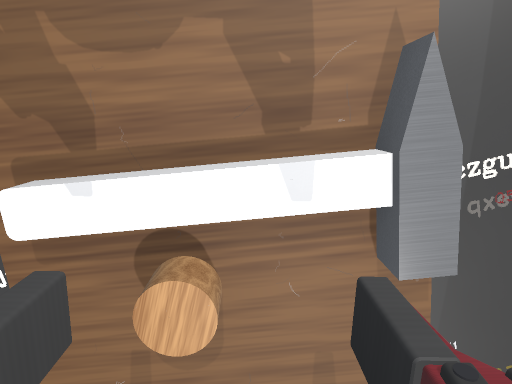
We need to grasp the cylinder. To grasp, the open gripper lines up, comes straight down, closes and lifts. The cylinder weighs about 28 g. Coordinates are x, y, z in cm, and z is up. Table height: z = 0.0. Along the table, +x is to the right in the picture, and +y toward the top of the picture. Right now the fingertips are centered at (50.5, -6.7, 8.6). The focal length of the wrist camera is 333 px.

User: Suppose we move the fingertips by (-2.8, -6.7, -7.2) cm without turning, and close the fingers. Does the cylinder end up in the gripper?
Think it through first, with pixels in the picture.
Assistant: Open fingertips: (100, 342) and (262, 344)
Their height above the table: 1.3 cm
Way in: clear.
The fingers overlap it by 1.8 cm from their tips.
They meet a corner or a slope.
That's too steep for friction to hold.
Answer: No

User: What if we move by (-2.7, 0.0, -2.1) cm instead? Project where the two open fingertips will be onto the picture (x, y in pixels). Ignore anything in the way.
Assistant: (28, 279) and (271, 284)

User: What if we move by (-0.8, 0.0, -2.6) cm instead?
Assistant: (82, 272) and (313, 276)

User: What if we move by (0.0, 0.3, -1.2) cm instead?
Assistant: (86, 283) and (343, 287)

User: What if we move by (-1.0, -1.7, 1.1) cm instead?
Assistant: (23, 378) and (327, 380)

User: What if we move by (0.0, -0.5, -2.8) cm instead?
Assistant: (107, 282) and (332, 286)
